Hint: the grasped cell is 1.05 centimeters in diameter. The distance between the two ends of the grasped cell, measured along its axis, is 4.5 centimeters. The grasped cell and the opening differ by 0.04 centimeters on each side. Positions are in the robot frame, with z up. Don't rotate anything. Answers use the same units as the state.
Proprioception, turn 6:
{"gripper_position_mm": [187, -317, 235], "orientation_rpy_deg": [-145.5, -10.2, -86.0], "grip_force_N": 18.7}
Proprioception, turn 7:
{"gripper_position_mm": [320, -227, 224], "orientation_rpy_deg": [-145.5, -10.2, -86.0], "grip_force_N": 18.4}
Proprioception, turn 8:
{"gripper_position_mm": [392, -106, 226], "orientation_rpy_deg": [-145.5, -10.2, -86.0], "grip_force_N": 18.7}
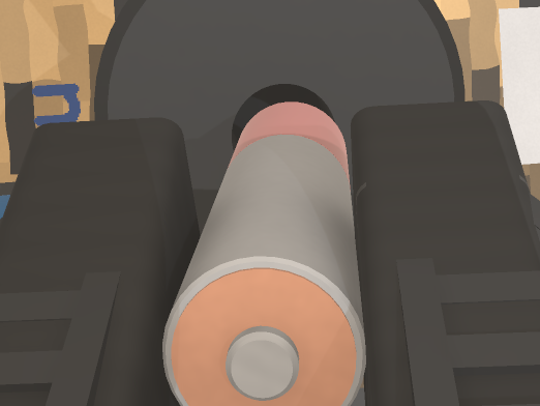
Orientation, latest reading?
[-145.5, -10.2, -86.0]

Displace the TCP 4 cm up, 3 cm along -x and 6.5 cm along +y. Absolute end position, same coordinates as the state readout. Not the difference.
[362, -41, 266]
